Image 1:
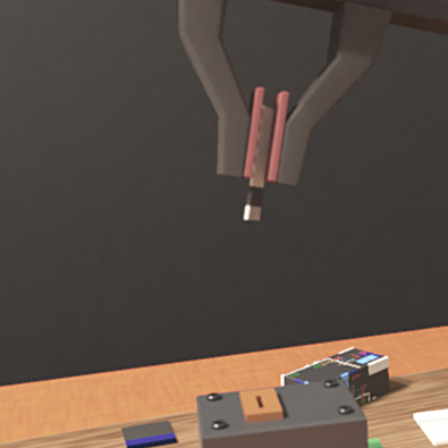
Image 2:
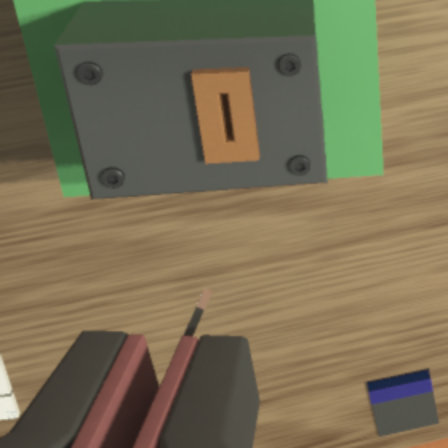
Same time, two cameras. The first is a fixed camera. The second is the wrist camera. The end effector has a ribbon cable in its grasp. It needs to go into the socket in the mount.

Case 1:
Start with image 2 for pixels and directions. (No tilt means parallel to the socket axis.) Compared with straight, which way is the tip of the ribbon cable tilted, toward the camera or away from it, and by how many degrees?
Toward the camera, 10.5°

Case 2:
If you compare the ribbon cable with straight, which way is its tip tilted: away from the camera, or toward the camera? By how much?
Toward the camera, 10.5 degrees

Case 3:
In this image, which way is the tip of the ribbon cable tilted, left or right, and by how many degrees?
Right, 10.2 degrees

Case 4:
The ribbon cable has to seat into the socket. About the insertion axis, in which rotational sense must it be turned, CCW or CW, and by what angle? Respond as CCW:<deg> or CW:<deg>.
CCW:26.4

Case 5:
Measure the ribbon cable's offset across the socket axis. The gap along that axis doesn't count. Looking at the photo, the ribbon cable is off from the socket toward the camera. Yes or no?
No

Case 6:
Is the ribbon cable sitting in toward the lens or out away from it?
out

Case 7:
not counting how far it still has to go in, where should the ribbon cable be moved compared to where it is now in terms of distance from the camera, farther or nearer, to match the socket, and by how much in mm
nearer, 7.9 mm

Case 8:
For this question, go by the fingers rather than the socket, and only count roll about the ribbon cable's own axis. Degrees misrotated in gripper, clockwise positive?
+26.4°
